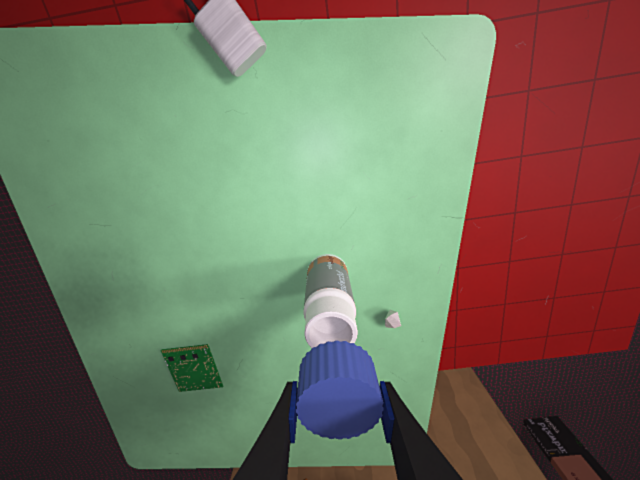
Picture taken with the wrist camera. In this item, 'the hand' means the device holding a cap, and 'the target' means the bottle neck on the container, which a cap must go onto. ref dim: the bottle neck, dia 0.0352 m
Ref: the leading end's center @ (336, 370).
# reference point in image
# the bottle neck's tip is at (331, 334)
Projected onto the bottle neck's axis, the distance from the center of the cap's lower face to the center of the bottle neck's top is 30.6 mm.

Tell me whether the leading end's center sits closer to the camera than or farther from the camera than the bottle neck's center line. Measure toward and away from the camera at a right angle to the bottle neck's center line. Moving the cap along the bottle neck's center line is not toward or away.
closer

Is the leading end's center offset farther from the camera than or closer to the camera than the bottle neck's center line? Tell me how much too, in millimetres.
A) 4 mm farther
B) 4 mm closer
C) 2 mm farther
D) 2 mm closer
D

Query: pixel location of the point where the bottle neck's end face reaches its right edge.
(356, 333)

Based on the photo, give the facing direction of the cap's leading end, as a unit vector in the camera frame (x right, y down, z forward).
[0.00, -0.35, 0.94]

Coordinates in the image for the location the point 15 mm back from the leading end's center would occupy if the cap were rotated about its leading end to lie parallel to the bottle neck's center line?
(338, 395)

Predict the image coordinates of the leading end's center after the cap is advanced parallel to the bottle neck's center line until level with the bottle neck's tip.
(334, 332)
